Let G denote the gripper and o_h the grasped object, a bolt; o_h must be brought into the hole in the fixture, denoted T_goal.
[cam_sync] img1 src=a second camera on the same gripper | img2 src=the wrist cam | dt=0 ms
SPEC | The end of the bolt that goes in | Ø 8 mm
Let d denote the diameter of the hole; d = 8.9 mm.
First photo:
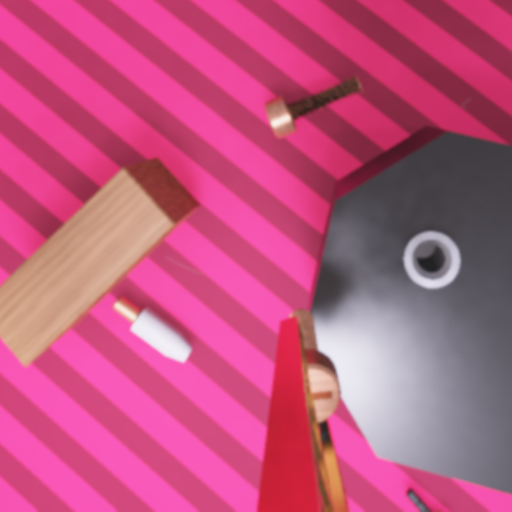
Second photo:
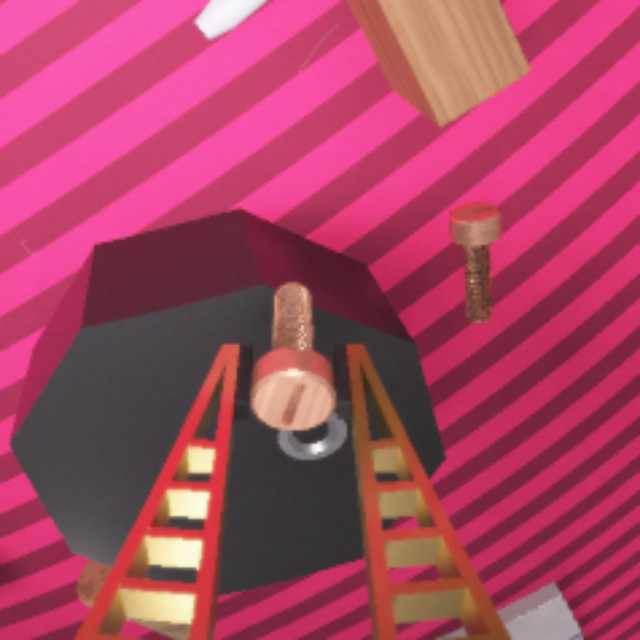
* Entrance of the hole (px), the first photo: [431, 259]
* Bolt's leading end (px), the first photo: [300, 320]
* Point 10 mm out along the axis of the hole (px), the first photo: [437, 268]
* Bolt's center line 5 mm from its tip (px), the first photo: [301, 329]
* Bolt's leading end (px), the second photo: [293, 296]
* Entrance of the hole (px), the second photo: [313, 435]
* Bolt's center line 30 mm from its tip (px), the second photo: [293, 380]
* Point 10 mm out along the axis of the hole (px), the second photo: [321, 459]
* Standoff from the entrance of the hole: 3.6 mm
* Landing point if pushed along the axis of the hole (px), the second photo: [290, 289]
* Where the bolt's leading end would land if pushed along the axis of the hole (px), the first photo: [301, 316]
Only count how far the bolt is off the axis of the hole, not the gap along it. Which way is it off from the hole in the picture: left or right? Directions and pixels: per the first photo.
Left
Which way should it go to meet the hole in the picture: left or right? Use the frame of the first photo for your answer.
Right
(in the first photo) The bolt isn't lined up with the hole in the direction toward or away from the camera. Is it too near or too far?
Too far
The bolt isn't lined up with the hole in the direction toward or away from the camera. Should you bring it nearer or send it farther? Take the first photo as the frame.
Nearer
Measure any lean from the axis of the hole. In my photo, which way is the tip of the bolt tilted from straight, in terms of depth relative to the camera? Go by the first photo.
Toward the camera
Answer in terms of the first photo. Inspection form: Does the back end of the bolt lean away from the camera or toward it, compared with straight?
The back end leans 9° away from the camera.
